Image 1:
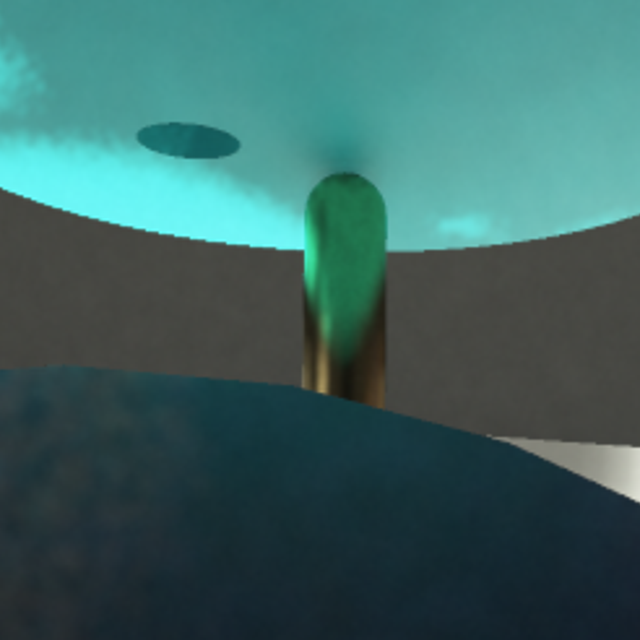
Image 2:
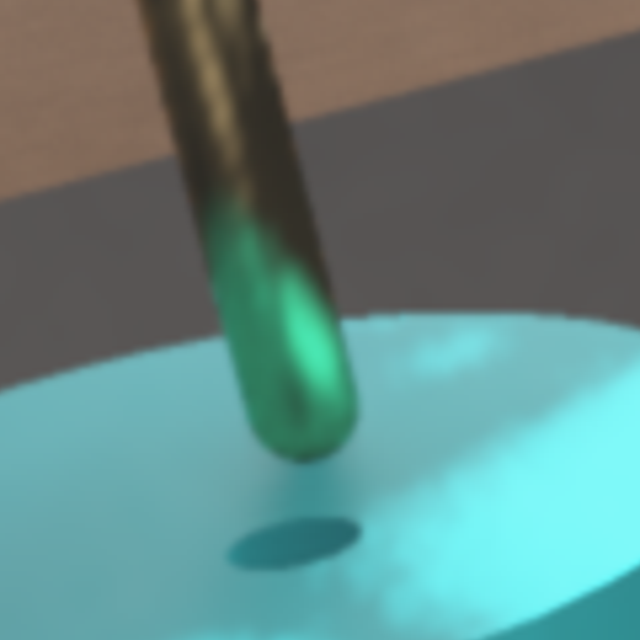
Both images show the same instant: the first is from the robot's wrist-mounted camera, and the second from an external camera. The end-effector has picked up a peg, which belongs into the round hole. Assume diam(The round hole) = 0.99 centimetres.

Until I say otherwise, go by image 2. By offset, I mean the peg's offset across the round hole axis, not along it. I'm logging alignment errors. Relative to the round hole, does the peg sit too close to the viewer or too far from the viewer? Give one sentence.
It sits too far from the viewer.
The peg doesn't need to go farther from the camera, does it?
No, it doesn't.
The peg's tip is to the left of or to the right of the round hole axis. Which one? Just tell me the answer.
right
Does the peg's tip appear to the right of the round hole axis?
yes
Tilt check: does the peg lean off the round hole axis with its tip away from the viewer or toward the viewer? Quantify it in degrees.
1.6° away
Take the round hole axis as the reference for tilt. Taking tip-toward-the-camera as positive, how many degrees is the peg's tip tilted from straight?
-1.6 degrees
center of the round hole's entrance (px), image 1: (189, 141)
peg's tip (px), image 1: (346, 175)
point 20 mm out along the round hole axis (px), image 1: (188, 345)
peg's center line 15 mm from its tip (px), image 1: (344, 313)
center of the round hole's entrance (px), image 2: (294, 543)
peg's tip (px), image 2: (316, 457)
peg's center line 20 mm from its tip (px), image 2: (253, 216)
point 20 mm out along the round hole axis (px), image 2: (240, 280)
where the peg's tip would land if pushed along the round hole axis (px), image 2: (316, 459)
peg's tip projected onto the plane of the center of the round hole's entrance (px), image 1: (346, 174)
